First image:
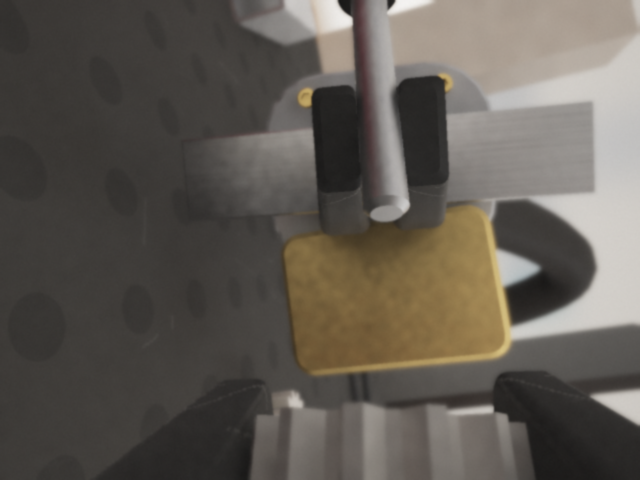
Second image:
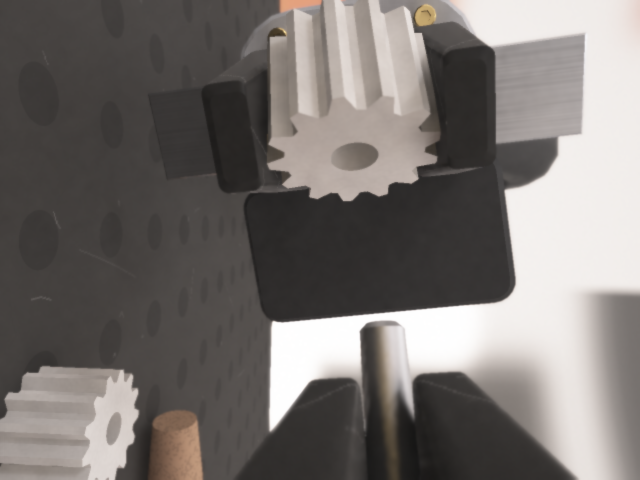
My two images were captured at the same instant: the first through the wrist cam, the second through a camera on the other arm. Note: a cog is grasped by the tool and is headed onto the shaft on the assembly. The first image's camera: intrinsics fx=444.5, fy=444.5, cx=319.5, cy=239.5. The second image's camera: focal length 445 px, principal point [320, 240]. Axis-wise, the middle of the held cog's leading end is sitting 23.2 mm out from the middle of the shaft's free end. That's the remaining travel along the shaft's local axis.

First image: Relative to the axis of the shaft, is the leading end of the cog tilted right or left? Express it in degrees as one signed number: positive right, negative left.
+2
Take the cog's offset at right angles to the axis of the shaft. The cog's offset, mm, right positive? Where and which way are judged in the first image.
-1.9 mm
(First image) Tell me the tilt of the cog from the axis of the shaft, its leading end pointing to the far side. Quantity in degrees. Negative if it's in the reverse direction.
+4
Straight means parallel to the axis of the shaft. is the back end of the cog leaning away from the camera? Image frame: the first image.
no
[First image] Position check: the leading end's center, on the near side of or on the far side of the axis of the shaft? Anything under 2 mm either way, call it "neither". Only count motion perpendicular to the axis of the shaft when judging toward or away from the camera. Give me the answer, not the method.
neither
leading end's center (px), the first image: [384, 427]
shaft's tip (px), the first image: [386, 213]
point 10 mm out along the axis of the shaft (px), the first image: [393, 294]
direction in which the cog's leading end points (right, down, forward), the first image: [0.04, -0.87, 0.50]
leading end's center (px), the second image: [354, 157]
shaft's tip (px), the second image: [381, 322]
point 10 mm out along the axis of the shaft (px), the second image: [374, 243]
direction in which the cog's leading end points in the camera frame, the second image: [0.06, 0.91, -0.42]
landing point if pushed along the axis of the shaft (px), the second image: [366, 324]
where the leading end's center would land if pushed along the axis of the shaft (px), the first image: [370, 211]
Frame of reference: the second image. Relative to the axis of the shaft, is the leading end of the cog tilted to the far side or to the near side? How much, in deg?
4° to the near side
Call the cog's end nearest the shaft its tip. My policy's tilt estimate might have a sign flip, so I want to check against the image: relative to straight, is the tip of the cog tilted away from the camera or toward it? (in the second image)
The tip is tilted toward the camera.
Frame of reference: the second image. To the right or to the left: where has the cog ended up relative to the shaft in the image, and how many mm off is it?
To the left, 1.9 mm
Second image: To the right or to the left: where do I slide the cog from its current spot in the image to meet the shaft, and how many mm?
To the right, 1.9 mm
